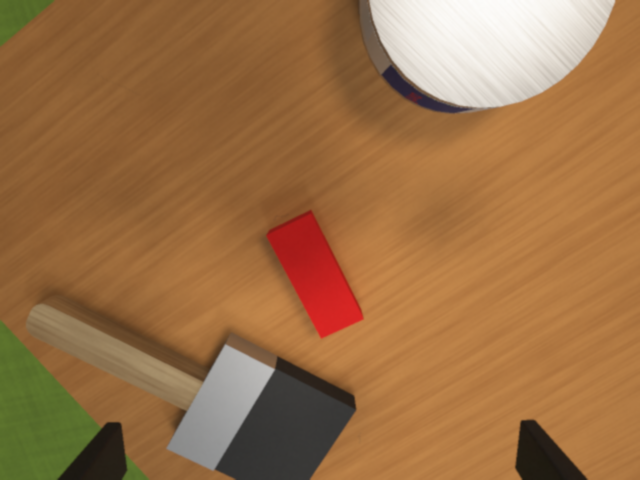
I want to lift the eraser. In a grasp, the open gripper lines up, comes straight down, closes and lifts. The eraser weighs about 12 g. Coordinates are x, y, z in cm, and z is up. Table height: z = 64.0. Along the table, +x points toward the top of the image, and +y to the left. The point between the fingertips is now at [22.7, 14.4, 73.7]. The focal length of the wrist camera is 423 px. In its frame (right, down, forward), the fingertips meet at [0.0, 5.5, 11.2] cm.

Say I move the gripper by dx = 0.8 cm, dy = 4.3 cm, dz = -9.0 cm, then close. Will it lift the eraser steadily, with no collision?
No.
